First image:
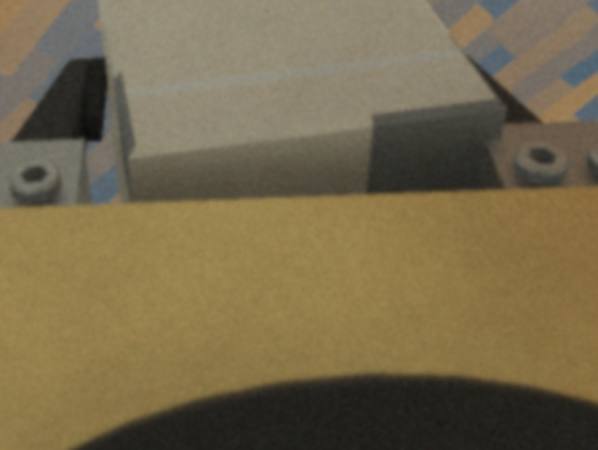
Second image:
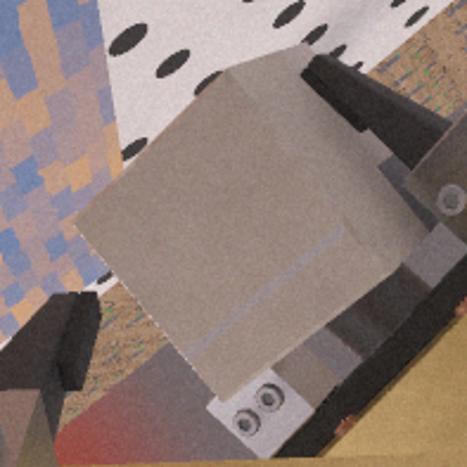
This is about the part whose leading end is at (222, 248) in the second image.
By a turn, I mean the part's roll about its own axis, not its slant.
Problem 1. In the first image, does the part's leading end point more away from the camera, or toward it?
Away

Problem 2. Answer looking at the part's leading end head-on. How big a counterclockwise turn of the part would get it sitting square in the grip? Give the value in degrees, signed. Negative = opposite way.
9

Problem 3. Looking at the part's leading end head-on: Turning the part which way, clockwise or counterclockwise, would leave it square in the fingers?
Counterclockwise
